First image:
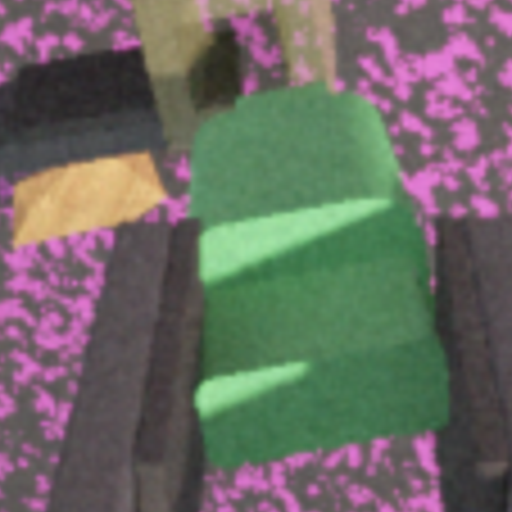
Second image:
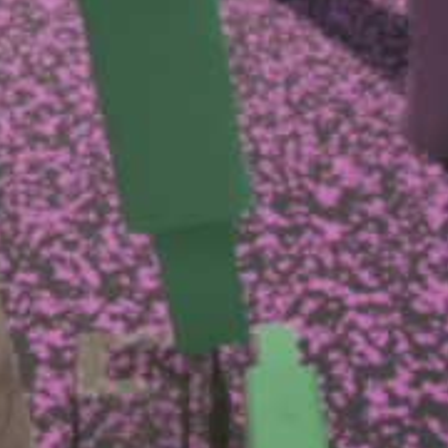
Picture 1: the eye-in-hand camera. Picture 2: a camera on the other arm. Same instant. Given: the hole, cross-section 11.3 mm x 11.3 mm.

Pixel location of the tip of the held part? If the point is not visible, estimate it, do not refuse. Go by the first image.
(287, 131)
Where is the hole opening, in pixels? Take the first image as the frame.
(234, 62)
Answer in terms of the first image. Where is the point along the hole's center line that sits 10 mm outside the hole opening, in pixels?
(231, 99)
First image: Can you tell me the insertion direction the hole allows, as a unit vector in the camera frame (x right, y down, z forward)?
[-0.01, -0.31, 0.95]
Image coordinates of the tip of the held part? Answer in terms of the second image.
(211, 336)
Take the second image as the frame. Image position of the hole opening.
(147, 359)
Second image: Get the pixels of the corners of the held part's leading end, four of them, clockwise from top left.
(175, 331), (241, 318), (250, 341), (178, 355)
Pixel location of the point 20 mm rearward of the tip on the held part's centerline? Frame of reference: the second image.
(186, 206)
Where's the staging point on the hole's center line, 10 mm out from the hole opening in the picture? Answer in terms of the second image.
(148, 295)
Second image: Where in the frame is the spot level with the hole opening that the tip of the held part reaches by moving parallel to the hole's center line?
(210, 345)
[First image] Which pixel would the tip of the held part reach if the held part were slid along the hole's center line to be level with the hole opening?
(288, 125)
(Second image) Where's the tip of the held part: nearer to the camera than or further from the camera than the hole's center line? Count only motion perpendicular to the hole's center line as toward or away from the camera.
further
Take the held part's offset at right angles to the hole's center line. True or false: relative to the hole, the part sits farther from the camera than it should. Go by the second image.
True
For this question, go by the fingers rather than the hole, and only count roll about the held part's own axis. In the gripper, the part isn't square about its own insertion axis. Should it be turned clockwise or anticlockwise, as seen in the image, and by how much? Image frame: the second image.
clockwise, 9.1°
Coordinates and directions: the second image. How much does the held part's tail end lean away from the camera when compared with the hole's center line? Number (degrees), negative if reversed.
3.8
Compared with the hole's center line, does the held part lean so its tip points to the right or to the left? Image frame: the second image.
right
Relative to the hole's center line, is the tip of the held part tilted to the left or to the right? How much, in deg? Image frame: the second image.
11.7° right
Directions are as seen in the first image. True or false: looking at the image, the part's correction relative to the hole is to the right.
False
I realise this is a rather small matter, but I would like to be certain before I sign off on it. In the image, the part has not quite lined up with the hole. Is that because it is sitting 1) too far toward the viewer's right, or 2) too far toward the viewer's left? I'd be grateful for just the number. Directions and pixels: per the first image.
1
